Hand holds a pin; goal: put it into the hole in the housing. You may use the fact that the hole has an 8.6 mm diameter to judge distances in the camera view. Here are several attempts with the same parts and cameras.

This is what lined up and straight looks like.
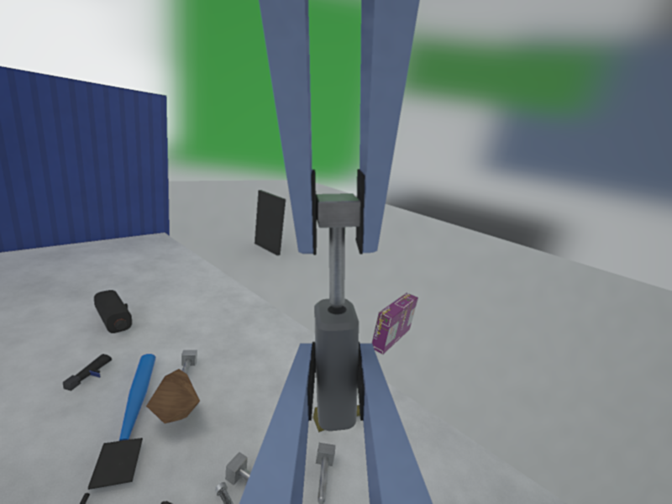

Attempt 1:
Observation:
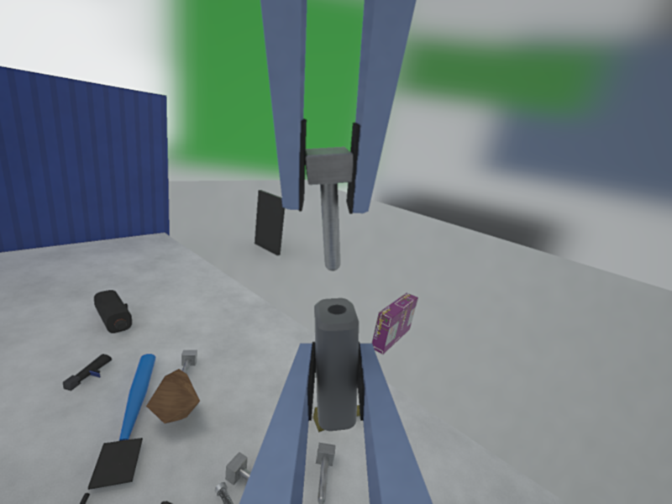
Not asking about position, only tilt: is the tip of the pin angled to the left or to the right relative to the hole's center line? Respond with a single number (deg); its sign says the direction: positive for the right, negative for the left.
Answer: 2
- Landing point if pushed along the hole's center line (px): (333, 309)
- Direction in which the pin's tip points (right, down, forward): [0.04, 0.90, 0.43]

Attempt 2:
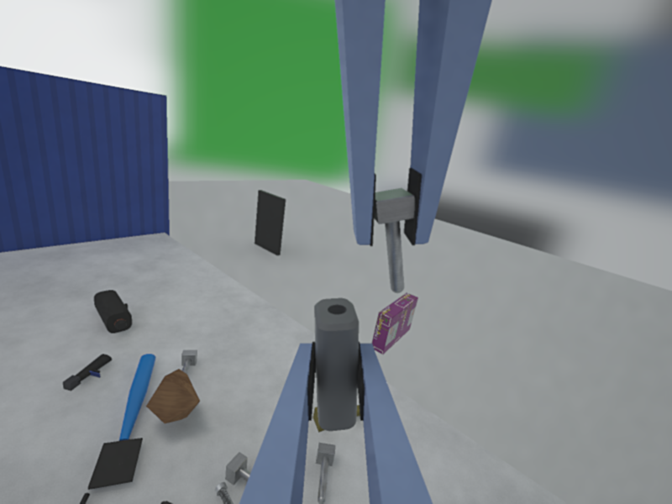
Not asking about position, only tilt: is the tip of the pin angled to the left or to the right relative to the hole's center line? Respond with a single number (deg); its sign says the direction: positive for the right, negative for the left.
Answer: 8
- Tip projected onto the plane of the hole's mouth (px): (397, 293)
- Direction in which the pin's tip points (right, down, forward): [0.14, 0.91, 0.39]

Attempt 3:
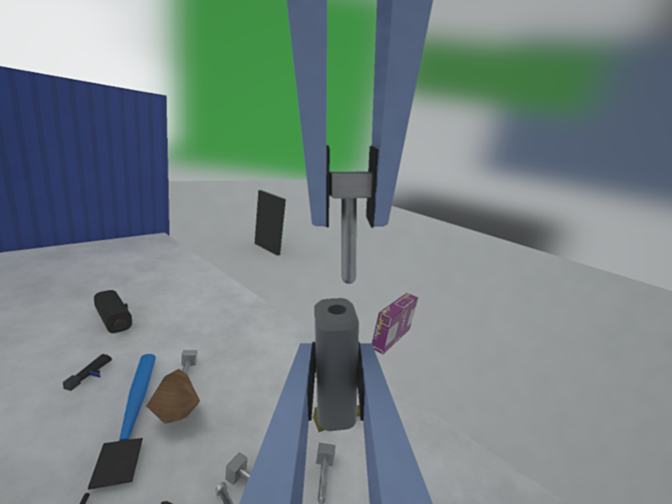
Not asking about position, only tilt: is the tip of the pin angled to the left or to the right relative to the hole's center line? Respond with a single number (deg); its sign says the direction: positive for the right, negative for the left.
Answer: 0
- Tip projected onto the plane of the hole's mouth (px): (348, 302)
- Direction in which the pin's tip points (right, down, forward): [0.01, 0.97, 0.26]

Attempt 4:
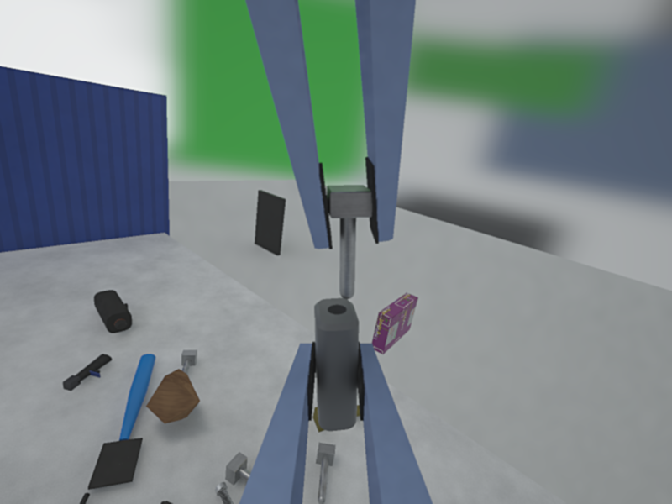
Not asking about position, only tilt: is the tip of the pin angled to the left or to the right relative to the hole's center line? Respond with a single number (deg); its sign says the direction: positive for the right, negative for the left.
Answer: 0
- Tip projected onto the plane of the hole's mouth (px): (347, 306)
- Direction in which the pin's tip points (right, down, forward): [0.00, 0.94, 0.35]
